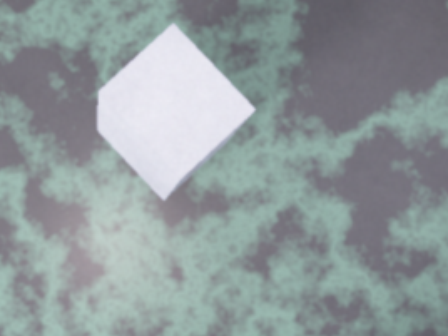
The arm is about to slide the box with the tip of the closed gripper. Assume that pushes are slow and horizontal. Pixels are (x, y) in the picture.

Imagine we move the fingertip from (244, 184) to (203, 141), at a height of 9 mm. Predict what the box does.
It slides, and turns counterclockwise by about 15° (seen from above).
